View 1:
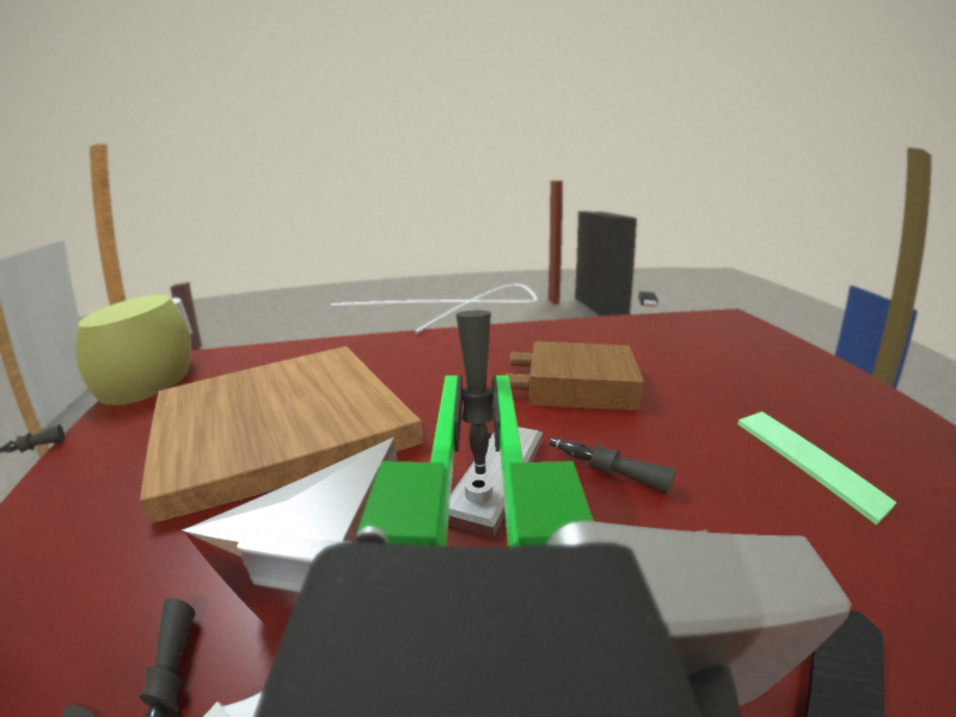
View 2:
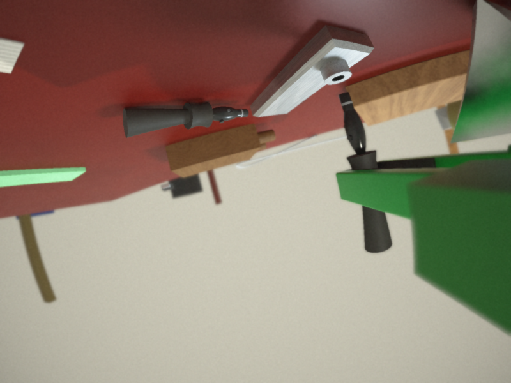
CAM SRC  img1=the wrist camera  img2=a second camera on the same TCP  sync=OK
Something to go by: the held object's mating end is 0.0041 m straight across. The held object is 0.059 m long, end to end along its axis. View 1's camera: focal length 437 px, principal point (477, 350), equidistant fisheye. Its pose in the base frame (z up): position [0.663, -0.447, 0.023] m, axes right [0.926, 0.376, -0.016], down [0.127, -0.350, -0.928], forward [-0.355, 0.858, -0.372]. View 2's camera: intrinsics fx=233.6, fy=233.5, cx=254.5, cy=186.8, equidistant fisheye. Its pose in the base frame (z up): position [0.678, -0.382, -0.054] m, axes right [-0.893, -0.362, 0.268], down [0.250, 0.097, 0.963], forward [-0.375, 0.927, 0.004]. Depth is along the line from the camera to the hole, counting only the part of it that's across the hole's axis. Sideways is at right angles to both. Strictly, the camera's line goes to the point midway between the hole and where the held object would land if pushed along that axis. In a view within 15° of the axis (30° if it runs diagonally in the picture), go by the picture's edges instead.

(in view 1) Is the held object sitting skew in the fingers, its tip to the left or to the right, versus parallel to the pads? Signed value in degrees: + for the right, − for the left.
+2
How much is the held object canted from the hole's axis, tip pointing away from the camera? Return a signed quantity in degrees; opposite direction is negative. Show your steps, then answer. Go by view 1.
If it were straight, the held object would be seen about 52° from end-on
It's seen about 59° from end-on
Its back end leans 59 - 52 = 7° further from the camera, so its tip points nearer to the camera
=> -7
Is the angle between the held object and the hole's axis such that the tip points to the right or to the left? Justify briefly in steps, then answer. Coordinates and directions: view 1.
Tip at (480, 471)
50 mm back along its center line: (474, 339)
If it were straight, that would be at (478, 344)
The difference has a component of 4.1 px to the left
At about 3.1 px/mm, that's 4.1 / 3.1 = 1.3 mm
Its back end leans asin(1.3 / 50) = 1° that way, so its tip points to the right
=> Right
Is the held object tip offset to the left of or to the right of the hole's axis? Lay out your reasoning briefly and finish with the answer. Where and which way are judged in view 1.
Tip at (480, 471), hole at (478, 483)
Gap along the axis ≈ 6.5 mm
Pushed straight in, it lands at (480, 485)
Its miss has a component of 2.0 px to the right
Scale that way ≈ 2.65 px/mm
Offset = 2.0 / 2.65 = 0.8 mm
=> Right
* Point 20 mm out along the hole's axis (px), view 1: (478, 440)
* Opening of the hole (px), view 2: (338, 78)
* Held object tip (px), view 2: (343, 93)
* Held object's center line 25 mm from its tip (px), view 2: (363, 161)
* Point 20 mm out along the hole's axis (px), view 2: (356, 129)
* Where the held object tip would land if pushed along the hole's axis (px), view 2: (337, 77)
